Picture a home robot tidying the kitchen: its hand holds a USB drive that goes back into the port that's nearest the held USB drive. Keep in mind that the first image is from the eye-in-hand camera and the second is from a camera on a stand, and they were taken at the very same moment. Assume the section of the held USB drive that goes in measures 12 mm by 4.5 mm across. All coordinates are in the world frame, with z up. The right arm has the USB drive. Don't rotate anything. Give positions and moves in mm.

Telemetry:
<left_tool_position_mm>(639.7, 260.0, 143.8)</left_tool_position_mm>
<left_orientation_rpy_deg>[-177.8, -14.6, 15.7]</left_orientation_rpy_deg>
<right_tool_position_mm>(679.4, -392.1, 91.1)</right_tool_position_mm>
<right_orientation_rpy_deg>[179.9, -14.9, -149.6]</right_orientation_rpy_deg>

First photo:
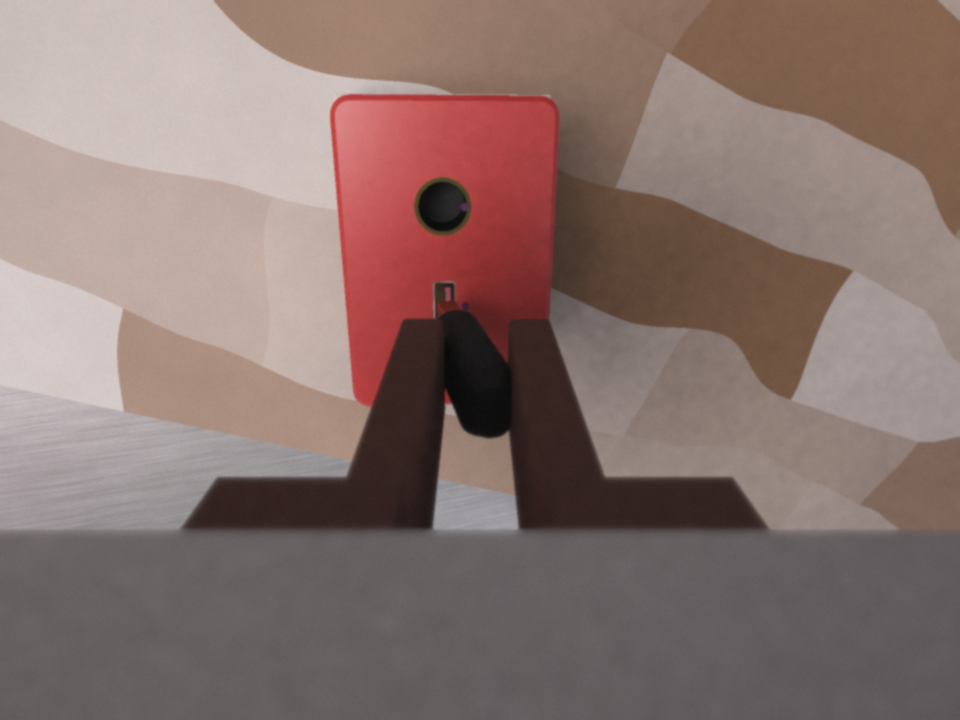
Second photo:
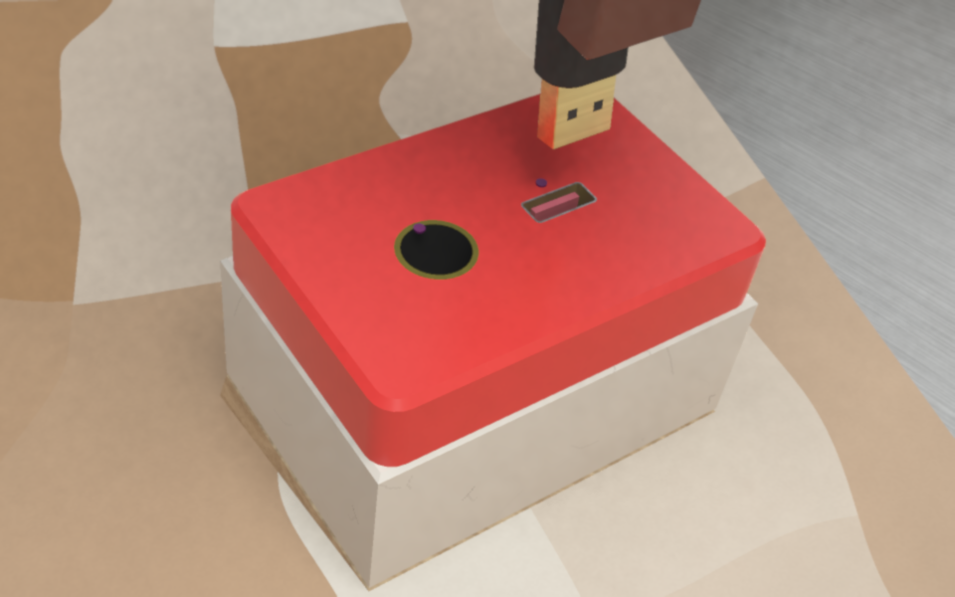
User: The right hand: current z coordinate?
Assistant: 91.1 mm

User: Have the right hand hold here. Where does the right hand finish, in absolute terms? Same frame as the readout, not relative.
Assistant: (679.4, -392.1, 91.1)
